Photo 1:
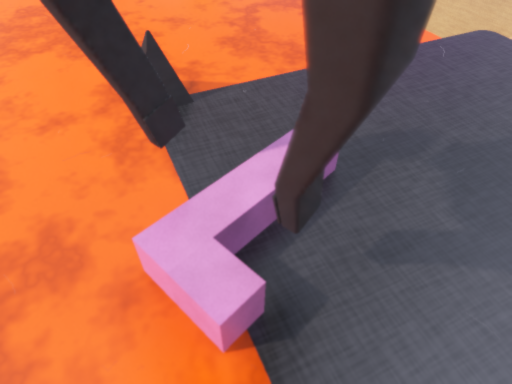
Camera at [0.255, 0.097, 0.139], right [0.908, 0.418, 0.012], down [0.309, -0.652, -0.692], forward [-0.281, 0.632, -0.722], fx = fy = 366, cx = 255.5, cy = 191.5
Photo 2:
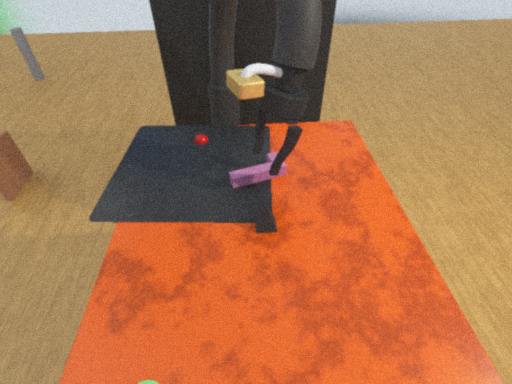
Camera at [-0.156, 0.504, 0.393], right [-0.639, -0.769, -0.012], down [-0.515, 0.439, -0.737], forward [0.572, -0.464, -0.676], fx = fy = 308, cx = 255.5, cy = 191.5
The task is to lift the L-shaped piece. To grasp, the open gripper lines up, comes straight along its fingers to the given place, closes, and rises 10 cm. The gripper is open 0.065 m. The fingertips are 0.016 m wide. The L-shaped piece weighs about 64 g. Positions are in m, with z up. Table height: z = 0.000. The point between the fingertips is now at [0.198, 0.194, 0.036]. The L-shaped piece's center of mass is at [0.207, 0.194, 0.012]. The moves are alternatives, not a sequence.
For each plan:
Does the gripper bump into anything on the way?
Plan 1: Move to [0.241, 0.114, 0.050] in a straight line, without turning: No.
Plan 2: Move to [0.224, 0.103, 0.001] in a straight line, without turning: Yes.
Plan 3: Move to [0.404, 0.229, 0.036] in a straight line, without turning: No.
